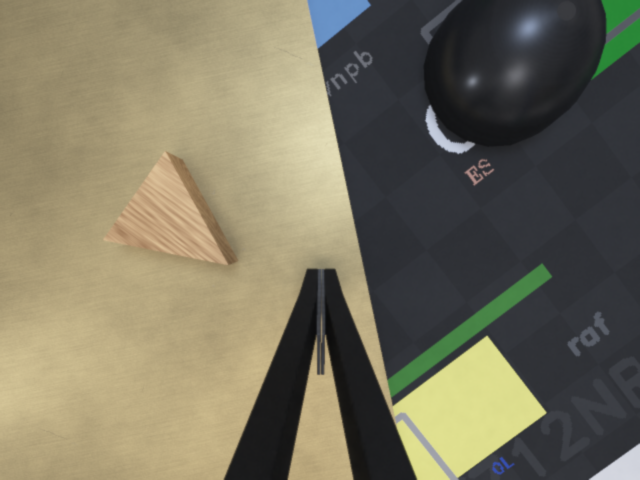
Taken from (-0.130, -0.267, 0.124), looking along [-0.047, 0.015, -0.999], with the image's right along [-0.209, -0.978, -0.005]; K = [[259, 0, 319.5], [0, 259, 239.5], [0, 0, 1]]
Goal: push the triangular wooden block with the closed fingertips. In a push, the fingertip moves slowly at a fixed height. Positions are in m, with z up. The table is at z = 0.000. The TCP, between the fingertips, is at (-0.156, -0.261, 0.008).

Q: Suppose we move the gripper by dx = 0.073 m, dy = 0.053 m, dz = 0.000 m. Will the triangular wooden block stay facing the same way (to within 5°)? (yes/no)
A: no

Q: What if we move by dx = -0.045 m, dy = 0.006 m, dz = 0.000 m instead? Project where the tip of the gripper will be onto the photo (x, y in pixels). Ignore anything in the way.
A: (327, 384)

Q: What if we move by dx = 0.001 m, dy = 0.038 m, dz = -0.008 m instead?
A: (244, 297)

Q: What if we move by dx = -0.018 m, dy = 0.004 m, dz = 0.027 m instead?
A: (319, 356)
